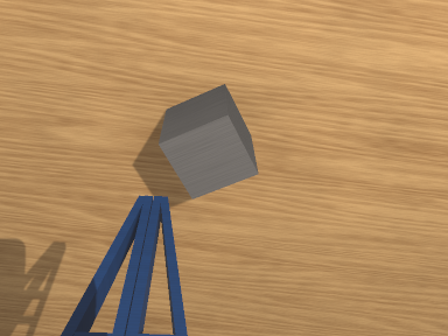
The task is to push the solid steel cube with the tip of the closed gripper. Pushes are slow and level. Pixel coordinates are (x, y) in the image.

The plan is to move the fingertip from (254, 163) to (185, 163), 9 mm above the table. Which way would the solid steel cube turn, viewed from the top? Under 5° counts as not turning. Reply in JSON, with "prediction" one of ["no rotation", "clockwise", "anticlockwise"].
{"prediction": "clockwise"}
